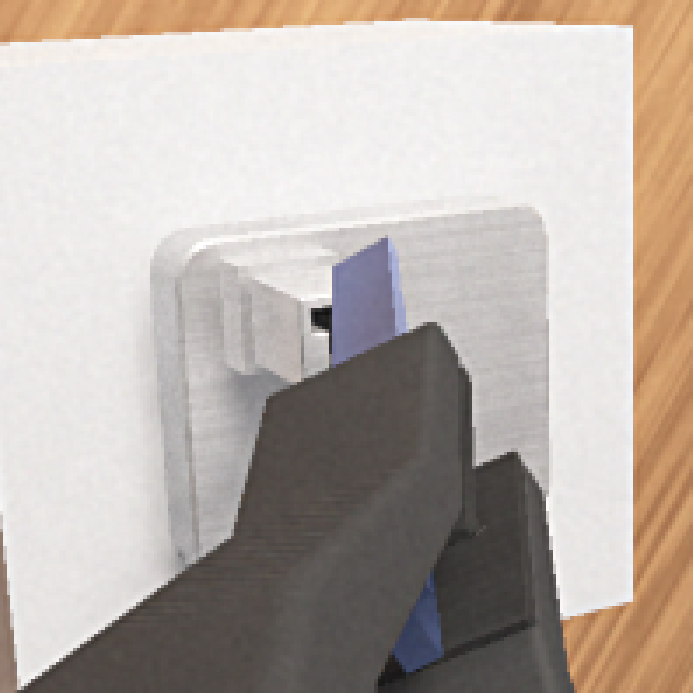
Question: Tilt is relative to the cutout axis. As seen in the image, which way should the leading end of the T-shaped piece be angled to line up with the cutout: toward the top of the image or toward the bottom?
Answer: bottom
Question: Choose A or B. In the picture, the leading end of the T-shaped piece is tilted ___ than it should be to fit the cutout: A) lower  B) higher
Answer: B
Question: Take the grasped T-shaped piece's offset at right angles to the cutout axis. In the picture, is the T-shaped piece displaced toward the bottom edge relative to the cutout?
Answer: No
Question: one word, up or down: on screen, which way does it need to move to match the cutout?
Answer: down
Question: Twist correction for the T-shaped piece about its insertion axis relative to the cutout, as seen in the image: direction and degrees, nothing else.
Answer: clockwise 31°
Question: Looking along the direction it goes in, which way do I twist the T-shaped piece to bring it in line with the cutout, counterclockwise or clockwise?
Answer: Twist it 31° clockwise.
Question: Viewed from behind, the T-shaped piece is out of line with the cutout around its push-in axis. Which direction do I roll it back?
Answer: Clockwise
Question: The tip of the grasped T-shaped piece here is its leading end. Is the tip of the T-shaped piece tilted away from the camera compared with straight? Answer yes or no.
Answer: yes
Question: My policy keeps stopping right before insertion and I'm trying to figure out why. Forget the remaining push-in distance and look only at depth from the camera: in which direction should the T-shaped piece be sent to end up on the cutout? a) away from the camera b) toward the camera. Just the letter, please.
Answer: a
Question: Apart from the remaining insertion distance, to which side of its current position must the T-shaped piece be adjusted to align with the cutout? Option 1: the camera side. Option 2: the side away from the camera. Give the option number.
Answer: 2
